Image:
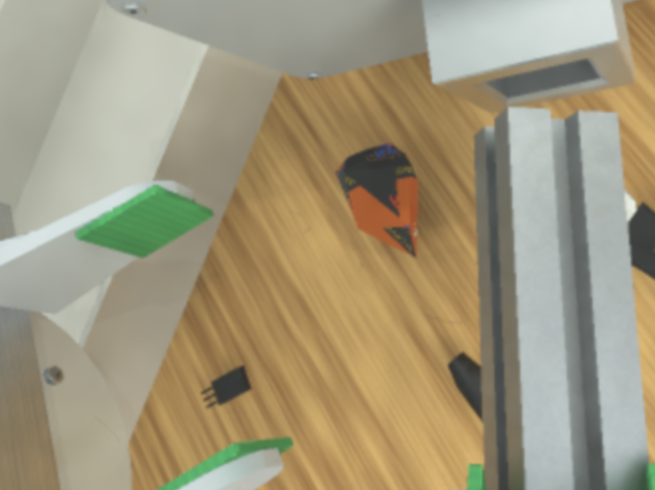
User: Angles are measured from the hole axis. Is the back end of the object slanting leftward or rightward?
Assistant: It slants leftward.
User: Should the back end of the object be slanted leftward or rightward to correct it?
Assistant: It should be slanted rightward.
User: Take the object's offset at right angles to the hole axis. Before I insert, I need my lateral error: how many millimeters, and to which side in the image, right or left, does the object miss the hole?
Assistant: 2 mm, left
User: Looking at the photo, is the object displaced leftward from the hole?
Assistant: Yes
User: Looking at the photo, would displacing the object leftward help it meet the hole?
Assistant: No
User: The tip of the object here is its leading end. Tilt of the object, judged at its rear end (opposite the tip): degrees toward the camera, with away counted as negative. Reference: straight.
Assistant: 4°
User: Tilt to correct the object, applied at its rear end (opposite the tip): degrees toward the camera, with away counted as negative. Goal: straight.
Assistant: -4°
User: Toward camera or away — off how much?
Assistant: 9 mm toward the camera.
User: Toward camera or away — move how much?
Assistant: 9 mm away from the camera.
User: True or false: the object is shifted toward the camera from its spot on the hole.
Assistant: True
